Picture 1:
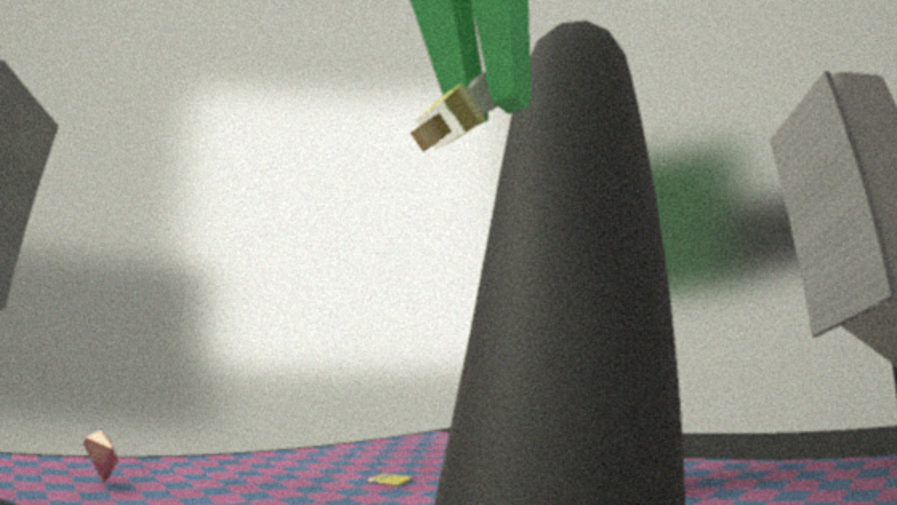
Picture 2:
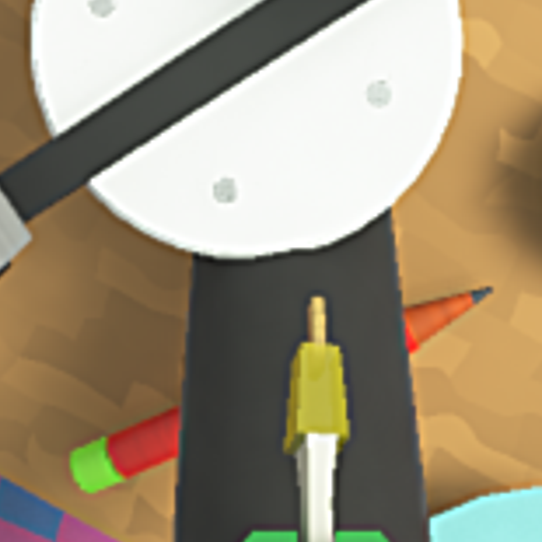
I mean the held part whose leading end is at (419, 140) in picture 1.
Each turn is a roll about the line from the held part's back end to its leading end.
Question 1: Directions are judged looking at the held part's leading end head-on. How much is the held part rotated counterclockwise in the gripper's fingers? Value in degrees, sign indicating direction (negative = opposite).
+12
